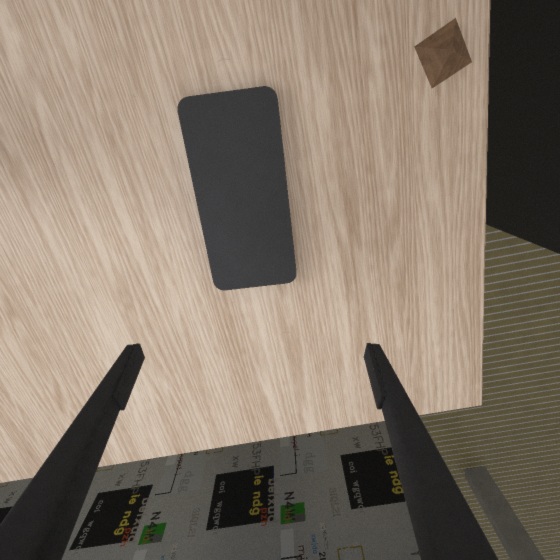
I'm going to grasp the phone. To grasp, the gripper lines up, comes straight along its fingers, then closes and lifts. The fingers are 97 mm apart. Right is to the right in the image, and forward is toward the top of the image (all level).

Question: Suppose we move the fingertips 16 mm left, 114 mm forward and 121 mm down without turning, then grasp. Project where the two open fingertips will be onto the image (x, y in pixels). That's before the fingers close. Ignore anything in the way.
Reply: [160, 91] and [312, 91]

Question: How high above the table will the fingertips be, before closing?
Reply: 24 mm

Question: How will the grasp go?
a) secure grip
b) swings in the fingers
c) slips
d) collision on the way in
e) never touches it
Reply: e

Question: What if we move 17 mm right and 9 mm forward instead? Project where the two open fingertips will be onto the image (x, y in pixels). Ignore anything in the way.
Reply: [180, 332] and [406, 332]

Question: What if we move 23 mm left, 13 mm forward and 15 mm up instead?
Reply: [63, 344] and [317, 343]

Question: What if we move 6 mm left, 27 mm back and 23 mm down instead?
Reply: [155, 369] and [338, 369]

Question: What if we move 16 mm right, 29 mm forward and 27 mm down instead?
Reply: [187, 266] and [389, 266]
